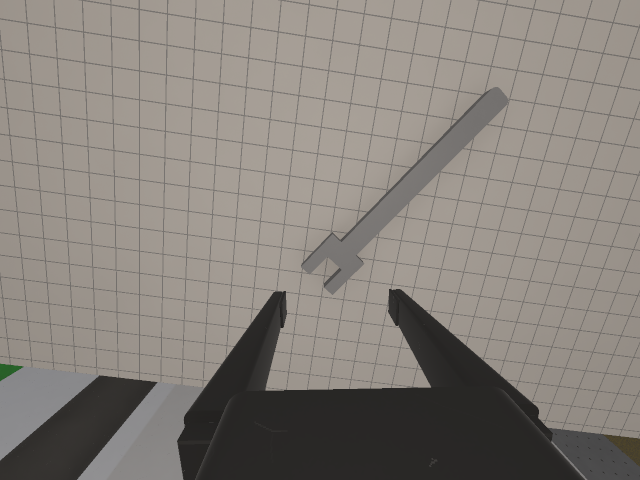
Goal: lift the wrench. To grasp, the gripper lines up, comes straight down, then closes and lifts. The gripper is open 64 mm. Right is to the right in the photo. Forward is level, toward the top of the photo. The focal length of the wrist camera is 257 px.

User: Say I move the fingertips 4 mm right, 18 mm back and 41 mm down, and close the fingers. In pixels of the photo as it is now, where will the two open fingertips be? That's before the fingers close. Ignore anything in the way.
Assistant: [299, 300] and [379, 299]

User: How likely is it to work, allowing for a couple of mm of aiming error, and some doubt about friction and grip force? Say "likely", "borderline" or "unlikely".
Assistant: unlikely
